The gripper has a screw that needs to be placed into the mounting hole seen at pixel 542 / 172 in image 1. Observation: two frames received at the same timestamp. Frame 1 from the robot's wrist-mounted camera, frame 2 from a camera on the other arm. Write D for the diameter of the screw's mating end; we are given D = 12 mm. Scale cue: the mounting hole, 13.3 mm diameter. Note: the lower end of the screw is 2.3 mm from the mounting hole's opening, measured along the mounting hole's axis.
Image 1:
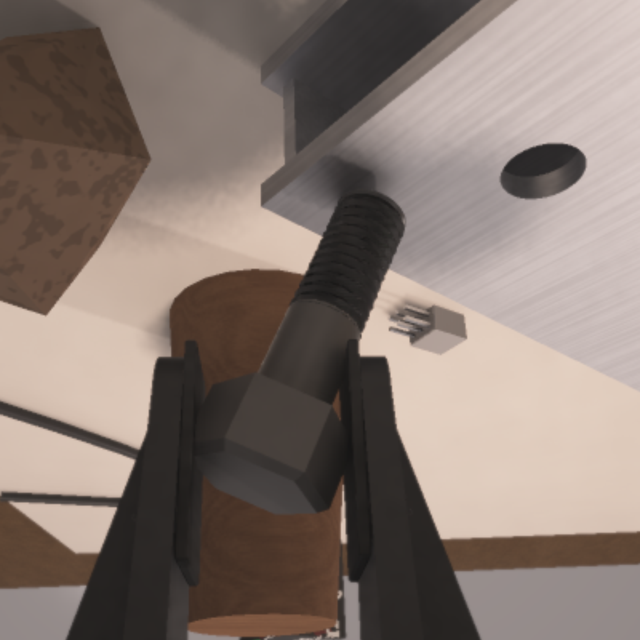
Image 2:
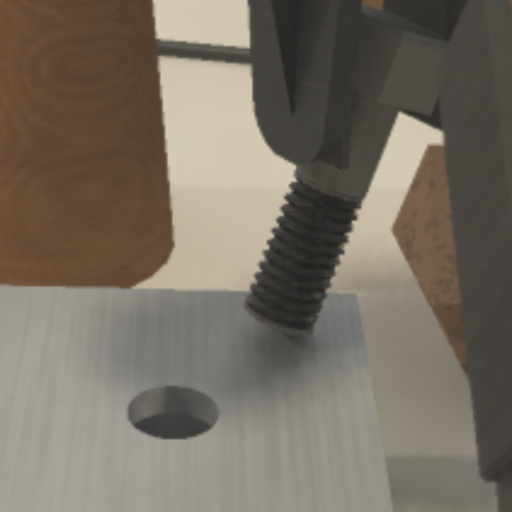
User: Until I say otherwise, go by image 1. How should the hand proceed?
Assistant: Swing the screw's rear end 21.1° right and 8.7° away from the camera, pivoting on its tip. Move the screw 27.4 mm right. Then slide it straight in.
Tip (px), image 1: [372, 213]
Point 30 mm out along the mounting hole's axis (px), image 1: [576, 340]
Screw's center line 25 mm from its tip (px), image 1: [318, 335]
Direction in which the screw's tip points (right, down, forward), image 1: [0.35, -0.81, 0.46]
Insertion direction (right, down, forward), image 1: [-0.03, -0.90, 0.44]
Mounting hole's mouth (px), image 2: [173, 412]
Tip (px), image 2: [277, 319]
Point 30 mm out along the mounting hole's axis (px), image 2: [177, 226]
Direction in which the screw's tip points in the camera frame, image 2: [-0.35, 0.93, 0.14]
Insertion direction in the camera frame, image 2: [-0.02, 0.93, 0.36]
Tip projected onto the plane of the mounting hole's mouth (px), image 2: [276, 331]
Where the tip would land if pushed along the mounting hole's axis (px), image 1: [372, 202]
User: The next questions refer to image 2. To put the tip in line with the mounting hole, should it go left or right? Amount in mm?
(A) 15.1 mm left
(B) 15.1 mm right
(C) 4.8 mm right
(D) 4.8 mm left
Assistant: A
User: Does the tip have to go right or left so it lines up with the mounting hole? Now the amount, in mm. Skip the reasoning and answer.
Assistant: 15.1 mm left
